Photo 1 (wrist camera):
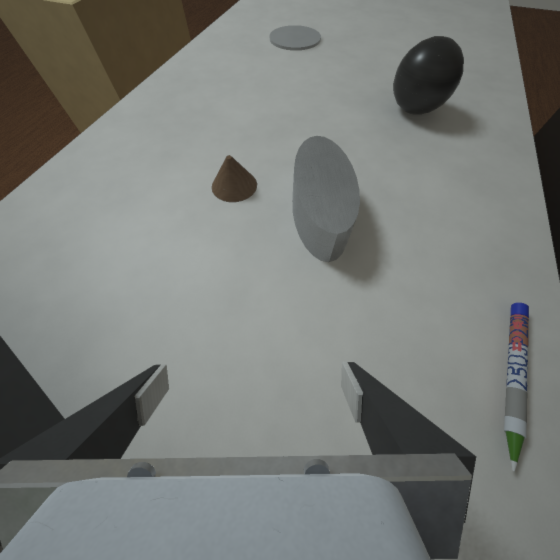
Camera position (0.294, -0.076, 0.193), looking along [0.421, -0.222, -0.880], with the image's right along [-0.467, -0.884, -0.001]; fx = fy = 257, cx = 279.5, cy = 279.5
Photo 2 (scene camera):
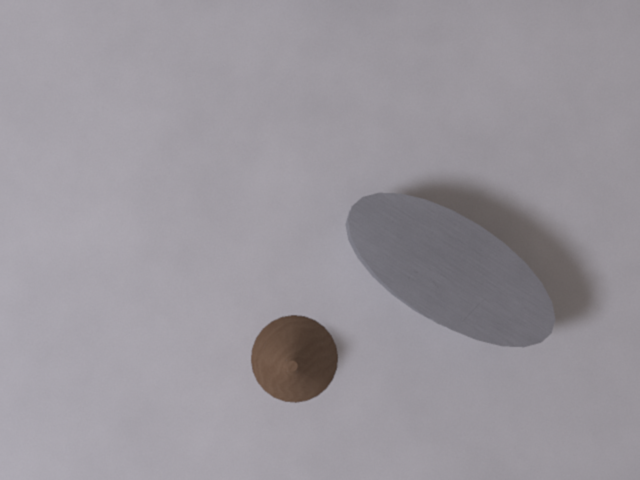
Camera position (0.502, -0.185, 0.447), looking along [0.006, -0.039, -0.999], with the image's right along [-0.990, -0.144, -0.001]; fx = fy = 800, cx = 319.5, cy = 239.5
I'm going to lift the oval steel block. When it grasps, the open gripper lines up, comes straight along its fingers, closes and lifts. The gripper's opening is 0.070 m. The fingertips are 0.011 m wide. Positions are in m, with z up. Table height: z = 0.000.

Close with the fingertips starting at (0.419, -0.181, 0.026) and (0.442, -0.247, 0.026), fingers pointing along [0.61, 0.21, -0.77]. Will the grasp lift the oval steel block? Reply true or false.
false
